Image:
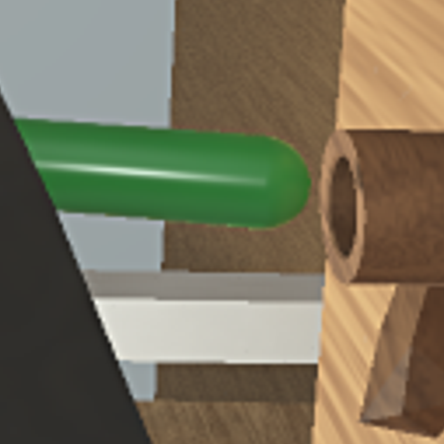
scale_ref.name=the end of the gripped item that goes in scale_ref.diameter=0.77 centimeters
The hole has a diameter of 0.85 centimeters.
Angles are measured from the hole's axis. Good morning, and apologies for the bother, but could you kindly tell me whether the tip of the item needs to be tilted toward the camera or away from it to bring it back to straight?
Away
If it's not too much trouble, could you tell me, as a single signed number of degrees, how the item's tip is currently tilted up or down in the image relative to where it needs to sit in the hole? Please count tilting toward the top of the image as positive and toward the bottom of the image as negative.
-3.5°
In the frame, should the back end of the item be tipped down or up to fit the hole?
down
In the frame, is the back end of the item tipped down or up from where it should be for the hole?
up
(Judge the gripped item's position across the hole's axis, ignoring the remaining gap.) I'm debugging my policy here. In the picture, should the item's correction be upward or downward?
Downward
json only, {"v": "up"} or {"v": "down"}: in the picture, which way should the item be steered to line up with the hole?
{"v": "down"}
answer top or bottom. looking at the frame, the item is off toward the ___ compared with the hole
top
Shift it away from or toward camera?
Away
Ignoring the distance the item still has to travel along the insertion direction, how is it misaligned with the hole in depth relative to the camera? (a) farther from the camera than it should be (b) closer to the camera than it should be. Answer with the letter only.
b
